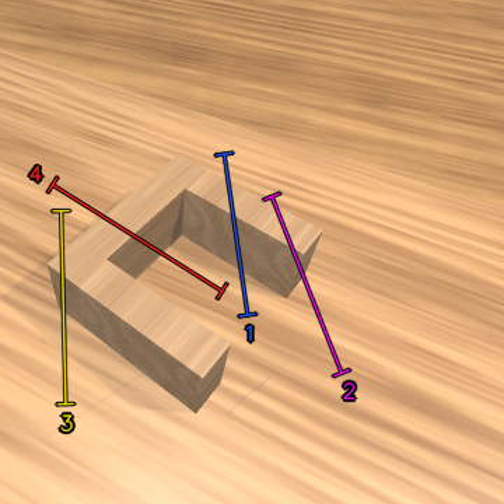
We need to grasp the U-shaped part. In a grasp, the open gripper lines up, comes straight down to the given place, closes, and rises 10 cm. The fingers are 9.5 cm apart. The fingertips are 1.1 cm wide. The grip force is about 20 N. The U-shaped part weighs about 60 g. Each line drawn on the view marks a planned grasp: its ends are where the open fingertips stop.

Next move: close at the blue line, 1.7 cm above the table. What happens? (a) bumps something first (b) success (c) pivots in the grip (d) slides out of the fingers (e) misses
b
